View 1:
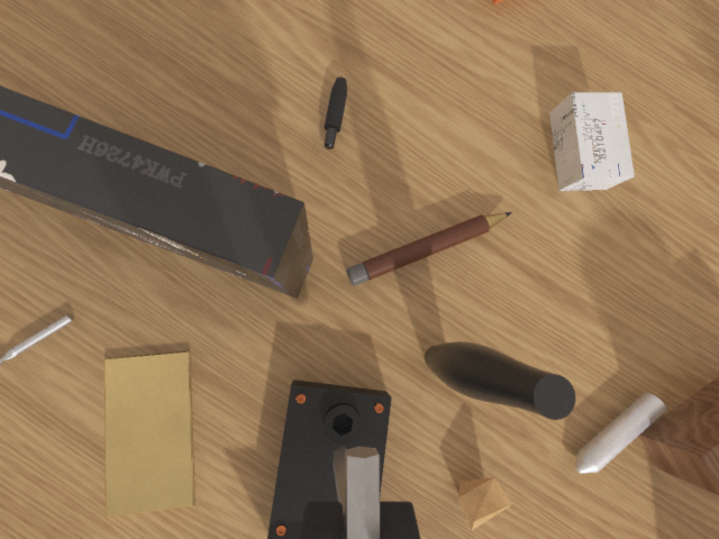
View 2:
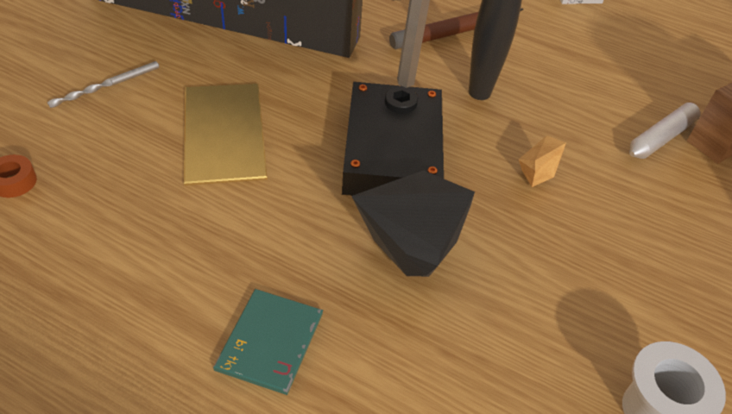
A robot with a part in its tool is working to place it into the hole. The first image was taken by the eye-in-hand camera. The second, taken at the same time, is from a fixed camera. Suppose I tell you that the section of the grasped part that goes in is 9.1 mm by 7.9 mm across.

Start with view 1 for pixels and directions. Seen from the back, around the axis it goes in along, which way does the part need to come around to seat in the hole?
Clockwise
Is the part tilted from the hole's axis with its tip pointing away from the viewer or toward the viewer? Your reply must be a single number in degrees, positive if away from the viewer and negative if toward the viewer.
-1
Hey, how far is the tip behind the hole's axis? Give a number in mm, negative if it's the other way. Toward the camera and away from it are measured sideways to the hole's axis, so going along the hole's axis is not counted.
+8
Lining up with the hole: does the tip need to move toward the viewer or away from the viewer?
toward
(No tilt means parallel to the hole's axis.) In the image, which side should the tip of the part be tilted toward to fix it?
Right
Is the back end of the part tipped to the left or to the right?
right
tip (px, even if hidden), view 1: [342, 456]
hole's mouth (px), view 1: [342, 424]
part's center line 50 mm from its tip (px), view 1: [356, 519]
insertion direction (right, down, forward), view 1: [-0.09, 0.13, 0.99]
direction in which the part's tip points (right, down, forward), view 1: [-0.12, 0.12, 0.99]
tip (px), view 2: [405, 82]
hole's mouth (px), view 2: [401, 96]
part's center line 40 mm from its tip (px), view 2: [417, 10]
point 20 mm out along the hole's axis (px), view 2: [406, 64]
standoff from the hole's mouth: 16 mm
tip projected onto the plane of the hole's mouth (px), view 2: [402, 107]
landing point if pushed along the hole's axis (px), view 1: [340, 444]
